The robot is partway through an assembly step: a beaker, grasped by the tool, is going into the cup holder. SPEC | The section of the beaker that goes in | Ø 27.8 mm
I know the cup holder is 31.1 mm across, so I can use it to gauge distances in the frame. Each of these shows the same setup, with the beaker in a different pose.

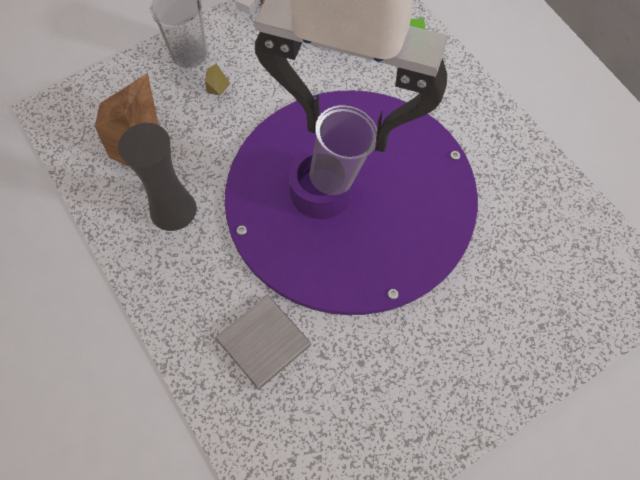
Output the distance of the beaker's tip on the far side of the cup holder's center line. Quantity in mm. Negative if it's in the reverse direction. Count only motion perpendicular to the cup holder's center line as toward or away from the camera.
-5.0

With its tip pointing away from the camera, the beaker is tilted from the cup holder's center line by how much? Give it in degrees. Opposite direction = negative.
-1

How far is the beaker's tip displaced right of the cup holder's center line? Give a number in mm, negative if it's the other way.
+6.5

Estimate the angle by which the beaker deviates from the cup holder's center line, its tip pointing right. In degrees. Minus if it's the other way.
-11
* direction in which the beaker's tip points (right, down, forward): [-0.17, 0.43, 0.88]

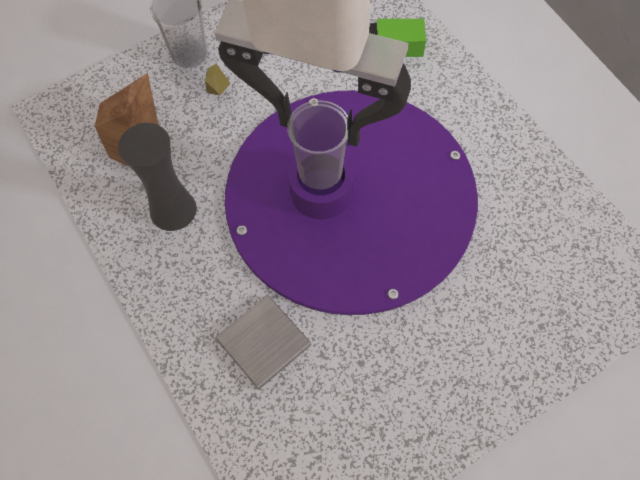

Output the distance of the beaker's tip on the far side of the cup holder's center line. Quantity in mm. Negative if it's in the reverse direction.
0.0

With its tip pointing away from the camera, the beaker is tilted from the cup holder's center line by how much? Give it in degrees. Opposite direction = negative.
0

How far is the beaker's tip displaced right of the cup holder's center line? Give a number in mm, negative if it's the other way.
-0.3

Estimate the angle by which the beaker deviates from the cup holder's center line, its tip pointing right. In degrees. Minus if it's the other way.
0
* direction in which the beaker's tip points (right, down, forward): [0.02, 0.42, 0.91]

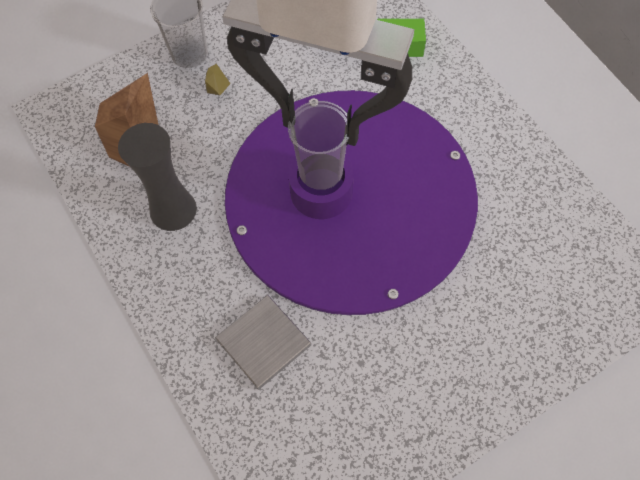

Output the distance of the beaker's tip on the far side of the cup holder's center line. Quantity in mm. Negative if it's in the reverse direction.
0.0

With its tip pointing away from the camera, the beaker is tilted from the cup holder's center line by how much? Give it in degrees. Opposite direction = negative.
0

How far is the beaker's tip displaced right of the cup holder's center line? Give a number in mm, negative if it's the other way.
0.0

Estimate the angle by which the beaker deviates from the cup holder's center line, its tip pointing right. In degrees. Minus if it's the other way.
0
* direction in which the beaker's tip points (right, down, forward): [0.02, 0.42, 0.91]

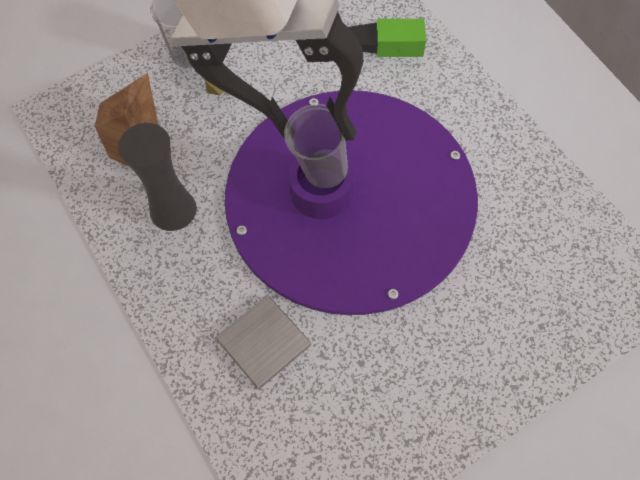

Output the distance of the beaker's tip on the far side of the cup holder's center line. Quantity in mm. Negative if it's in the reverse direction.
+2.4

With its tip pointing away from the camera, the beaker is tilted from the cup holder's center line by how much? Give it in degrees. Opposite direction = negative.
+5

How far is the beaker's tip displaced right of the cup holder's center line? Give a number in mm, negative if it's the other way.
+3.4

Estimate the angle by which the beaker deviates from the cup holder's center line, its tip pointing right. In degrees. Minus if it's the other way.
+7
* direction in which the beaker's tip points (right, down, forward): [0.14, 0.33, 0.93]

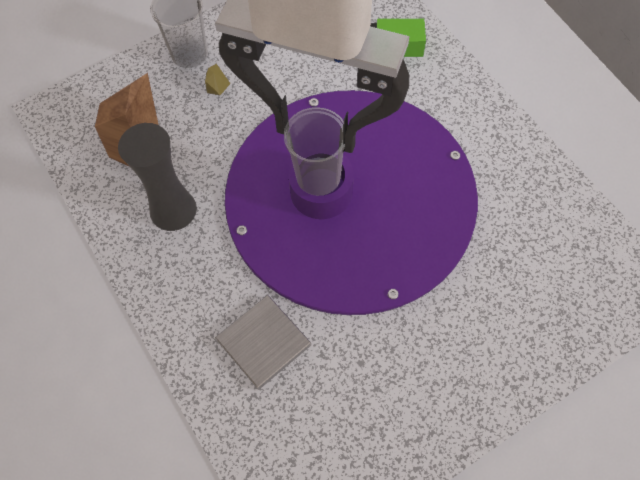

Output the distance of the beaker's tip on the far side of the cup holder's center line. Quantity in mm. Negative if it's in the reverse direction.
-5.1

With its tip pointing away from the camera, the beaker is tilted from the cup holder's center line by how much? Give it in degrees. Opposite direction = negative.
+1

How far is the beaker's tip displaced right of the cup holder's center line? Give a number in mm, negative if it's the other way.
-1.6

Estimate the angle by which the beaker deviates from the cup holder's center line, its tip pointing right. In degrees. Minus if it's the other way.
+1
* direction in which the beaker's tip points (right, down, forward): [0.03, 0.40, 0.91]
